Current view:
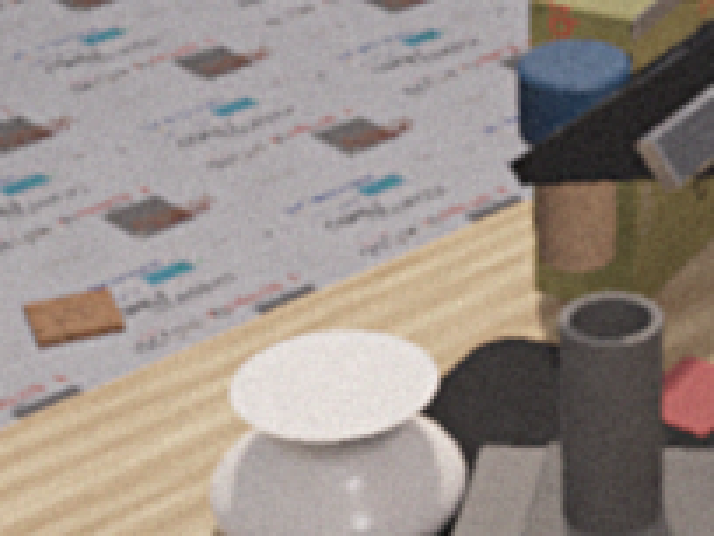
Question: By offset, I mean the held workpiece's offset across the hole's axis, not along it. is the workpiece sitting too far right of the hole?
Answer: no
